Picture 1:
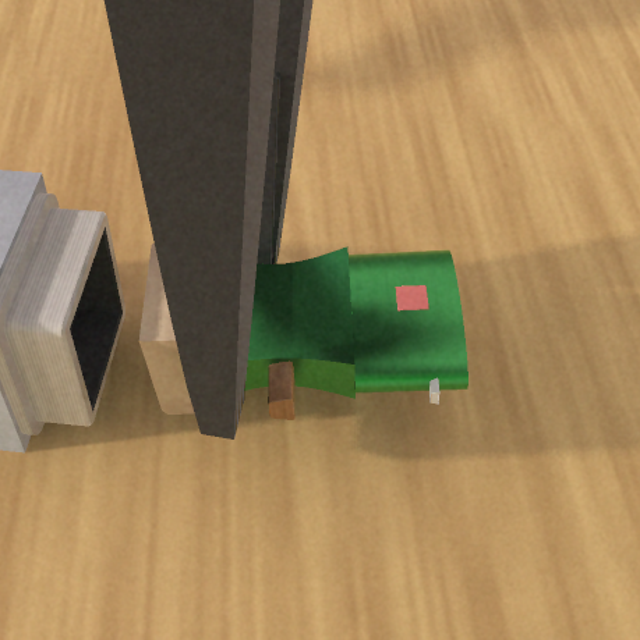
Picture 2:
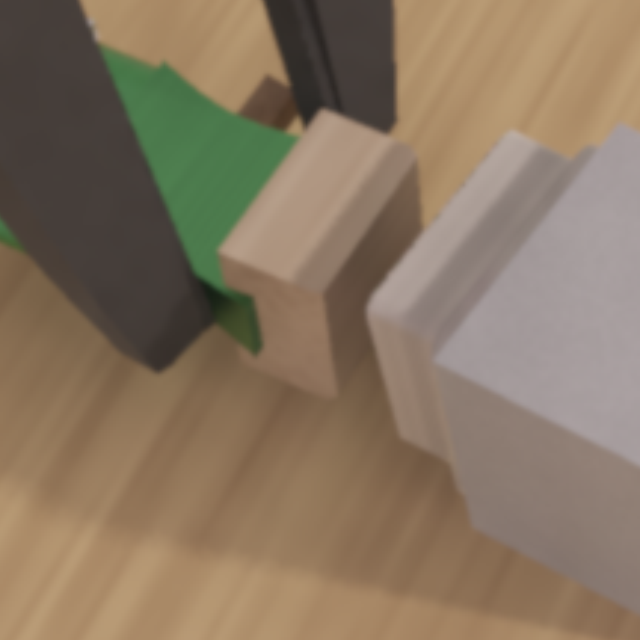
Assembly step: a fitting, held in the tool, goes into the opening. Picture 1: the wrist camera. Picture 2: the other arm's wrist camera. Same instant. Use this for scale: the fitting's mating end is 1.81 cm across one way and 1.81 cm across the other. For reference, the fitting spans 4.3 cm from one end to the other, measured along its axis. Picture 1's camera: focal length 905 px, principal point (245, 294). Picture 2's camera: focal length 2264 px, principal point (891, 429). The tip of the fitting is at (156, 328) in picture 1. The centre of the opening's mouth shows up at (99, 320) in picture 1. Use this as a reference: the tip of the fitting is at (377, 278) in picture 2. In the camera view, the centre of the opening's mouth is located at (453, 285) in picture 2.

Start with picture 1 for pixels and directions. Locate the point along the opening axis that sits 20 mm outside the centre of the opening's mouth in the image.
(237, 332)
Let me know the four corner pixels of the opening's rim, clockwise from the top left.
(105, 229), (122, 312), (93, 409), (70, 328)
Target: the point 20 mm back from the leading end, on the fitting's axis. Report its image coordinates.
(294, 322)
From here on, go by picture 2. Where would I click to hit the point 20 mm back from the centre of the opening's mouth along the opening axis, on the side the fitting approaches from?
(273, 196)
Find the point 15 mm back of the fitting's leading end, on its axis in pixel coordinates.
(233, 217)
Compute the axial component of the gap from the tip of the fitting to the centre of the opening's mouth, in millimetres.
8
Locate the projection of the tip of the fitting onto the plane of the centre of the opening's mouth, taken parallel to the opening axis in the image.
(447, 313)
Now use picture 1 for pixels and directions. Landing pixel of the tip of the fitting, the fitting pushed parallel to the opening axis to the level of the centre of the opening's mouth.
(104, 323)
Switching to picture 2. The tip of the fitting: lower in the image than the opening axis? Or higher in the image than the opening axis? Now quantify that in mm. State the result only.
3 mm lower
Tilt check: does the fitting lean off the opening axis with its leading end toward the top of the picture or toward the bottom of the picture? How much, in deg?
3° up
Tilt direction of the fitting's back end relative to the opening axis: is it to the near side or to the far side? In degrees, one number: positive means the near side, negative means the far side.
6
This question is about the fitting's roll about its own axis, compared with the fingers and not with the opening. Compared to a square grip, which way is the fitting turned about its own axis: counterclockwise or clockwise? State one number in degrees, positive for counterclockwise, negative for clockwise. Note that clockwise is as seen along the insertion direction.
3
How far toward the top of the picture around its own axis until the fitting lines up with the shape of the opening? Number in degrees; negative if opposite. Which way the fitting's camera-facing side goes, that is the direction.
-2
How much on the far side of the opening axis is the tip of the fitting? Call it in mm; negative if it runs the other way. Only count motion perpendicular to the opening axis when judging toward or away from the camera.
2
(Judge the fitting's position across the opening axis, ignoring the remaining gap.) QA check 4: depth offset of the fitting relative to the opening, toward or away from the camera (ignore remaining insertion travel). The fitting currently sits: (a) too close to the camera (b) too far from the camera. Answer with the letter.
b
